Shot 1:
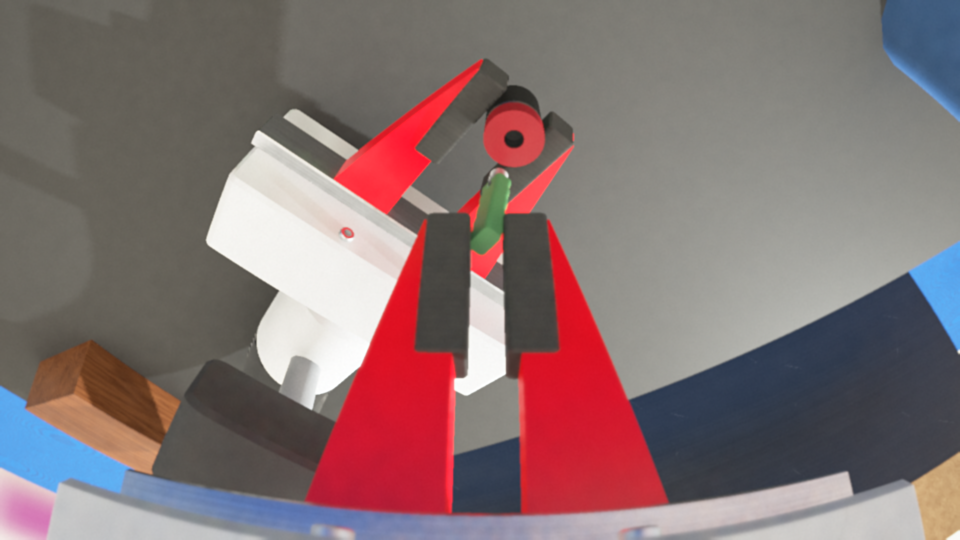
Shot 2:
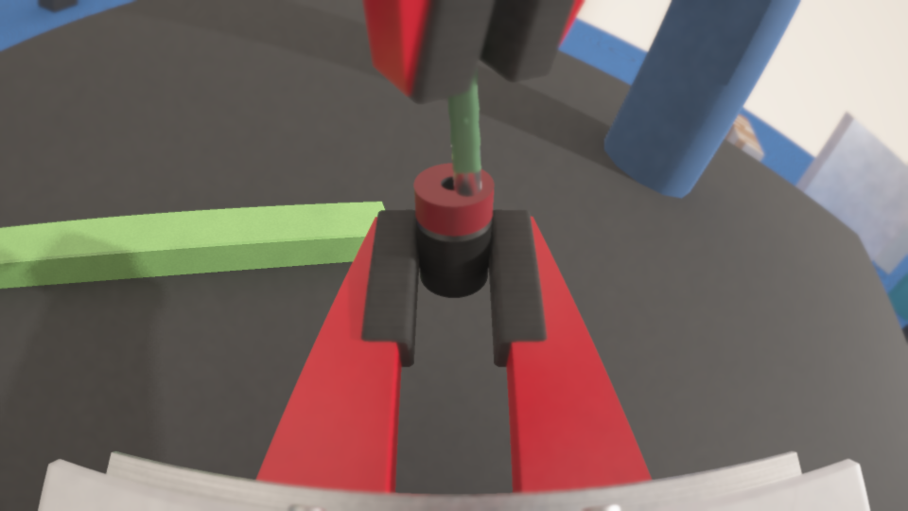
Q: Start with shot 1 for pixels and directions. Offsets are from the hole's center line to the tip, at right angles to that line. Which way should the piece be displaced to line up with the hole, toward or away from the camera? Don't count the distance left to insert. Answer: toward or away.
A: toward
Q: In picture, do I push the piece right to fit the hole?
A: Yes
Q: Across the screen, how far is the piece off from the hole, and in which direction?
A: 3.5 mm to the left
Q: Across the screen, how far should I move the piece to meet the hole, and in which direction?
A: 3.5 mm to the right
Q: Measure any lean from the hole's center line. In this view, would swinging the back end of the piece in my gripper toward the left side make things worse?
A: Yes
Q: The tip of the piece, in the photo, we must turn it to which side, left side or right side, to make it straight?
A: left
